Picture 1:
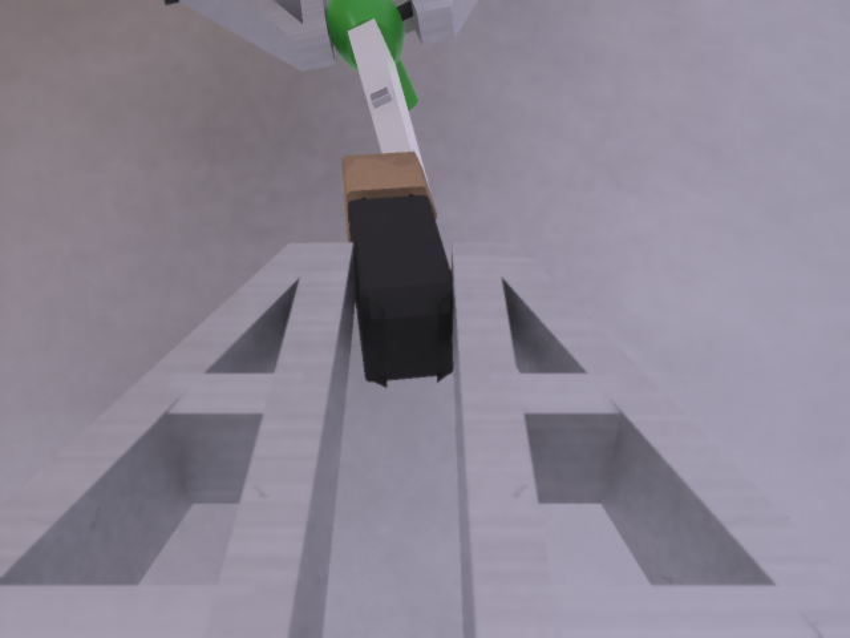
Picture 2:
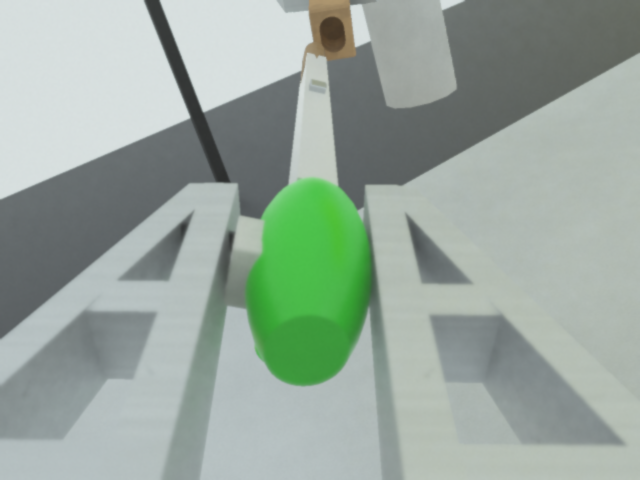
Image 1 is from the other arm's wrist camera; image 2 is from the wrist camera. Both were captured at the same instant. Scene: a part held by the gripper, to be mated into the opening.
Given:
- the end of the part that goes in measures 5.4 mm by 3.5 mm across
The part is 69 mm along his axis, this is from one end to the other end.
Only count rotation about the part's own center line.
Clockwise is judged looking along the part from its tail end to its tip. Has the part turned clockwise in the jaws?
yes
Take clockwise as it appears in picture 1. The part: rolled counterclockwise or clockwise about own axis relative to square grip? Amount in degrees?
counterclockwise, 13°
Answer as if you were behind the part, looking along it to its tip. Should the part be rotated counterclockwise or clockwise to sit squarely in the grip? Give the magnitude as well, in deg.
counterclockwise, 13°
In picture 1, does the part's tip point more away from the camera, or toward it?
toward
